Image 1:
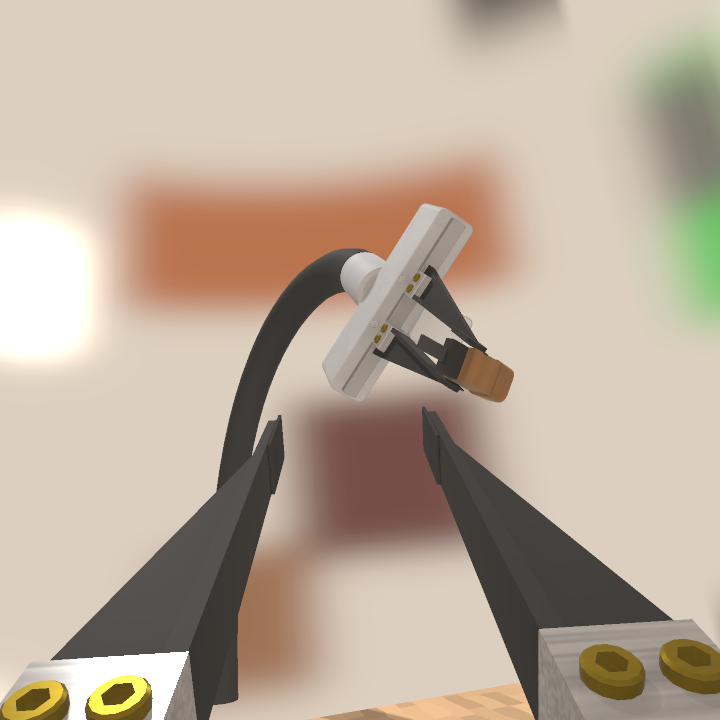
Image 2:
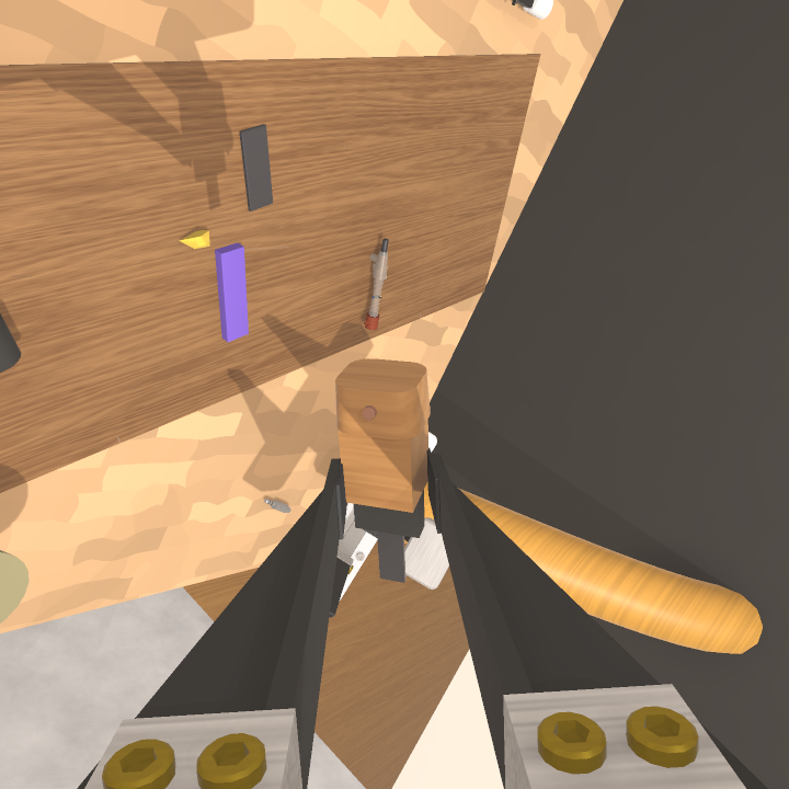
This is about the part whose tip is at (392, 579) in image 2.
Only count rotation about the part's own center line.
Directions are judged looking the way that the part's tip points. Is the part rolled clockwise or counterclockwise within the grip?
clockwise

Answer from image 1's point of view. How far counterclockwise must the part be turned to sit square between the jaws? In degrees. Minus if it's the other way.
-20

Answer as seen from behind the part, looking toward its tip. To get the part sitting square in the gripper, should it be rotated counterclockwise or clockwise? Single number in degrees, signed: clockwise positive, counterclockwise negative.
-20

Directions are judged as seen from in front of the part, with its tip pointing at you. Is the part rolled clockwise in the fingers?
no
